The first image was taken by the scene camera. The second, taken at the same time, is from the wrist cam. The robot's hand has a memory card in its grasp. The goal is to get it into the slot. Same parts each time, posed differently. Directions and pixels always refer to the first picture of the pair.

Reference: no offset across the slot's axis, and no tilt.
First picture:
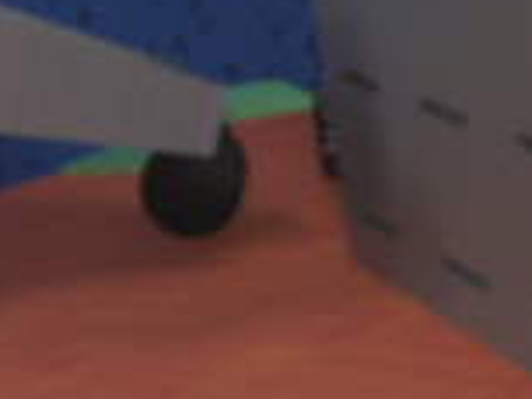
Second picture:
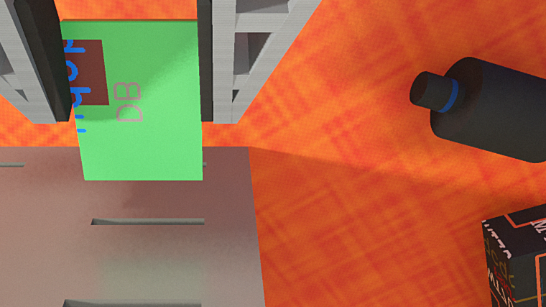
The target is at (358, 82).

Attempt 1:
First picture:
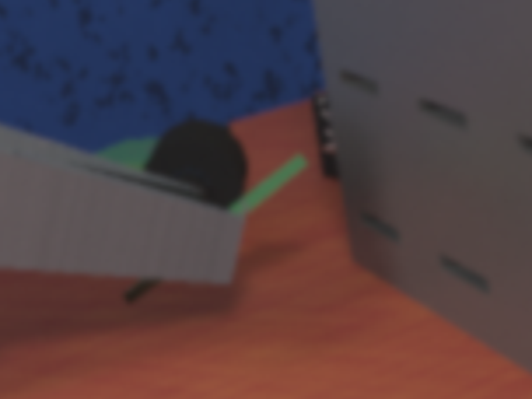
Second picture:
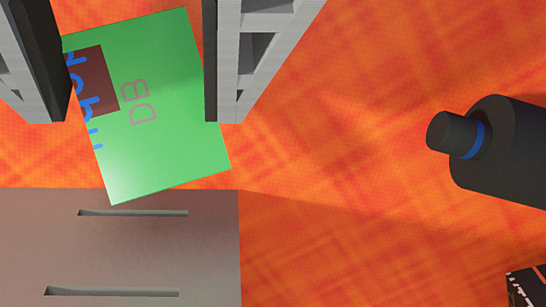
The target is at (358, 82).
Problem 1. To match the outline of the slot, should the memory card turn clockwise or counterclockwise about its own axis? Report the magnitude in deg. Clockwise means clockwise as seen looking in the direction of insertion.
clockwise, 18°
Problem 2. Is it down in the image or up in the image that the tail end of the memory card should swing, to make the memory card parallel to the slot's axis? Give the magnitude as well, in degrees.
up, 26°
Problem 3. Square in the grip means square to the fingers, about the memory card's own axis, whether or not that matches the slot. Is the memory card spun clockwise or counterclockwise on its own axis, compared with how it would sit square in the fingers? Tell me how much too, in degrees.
counterclockwise, 13°
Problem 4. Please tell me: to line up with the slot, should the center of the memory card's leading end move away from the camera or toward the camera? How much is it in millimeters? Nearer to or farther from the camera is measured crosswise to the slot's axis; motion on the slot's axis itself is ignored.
toward, 12.5 mm
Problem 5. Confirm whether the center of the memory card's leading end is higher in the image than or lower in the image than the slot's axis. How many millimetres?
lower, 13.1 mm

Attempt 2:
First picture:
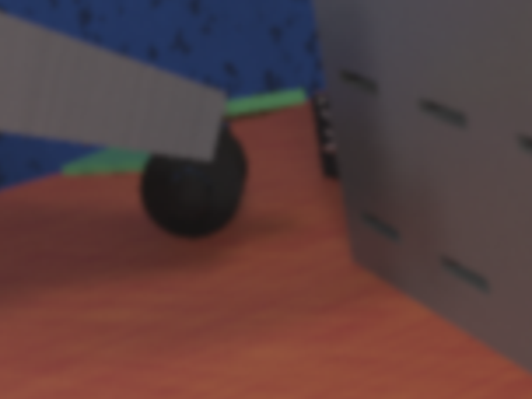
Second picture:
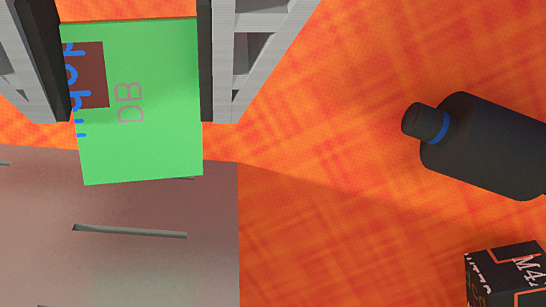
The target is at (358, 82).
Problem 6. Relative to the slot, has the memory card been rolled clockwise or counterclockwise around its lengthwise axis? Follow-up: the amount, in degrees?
counterclockwise, 11°
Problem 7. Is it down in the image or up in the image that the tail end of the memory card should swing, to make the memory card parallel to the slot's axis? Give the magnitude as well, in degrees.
0°
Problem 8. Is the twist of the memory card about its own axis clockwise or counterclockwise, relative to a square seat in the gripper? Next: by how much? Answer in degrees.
counterclockwise, 10°
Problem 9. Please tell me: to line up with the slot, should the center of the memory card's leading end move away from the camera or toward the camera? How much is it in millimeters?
toward, 3.0 mm
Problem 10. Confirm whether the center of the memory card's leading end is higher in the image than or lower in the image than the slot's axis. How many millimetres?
lower, 1.3 mm

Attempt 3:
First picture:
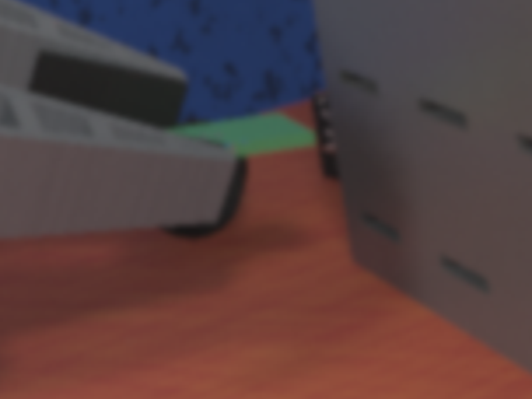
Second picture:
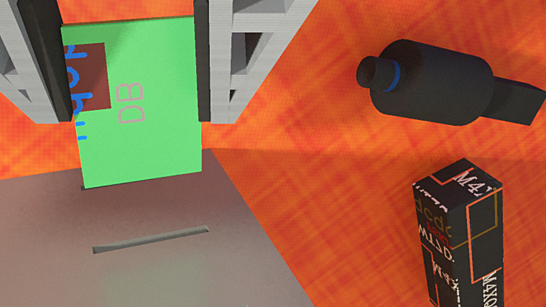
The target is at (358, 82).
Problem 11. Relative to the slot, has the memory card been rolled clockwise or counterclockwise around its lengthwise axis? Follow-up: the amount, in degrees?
clockwise, 1°
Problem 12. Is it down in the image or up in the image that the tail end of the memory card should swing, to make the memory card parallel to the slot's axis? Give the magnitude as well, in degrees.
down, 1°
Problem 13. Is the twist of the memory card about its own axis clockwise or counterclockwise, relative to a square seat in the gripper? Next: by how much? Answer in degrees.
counterclockwise, 17°
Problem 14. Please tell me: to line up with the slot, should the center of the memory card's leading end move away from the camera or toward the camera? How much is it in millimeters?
toward, 1.2 mm
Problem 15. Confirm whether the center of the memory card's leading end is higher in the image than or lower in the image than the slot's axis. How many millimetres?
lower, 5.7 mm
